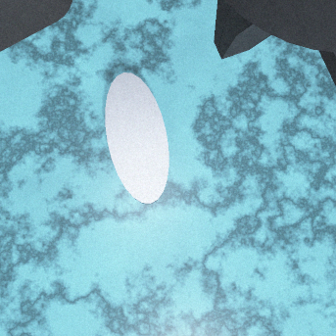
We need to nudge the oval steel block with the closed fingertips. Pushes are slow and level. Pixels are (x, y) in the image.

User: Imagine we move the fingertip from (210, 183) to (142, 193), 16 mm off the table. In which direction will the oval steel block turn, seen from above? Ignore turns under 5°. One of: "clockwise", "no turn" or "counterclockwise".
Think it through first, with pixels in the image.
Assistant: In the image, it goes mostly left.
The center of mass is at (137, 139).
The push's line passes below the center of mass.
Pushing left, below the center of mass, turns it clockwise.
Answer: clockwise
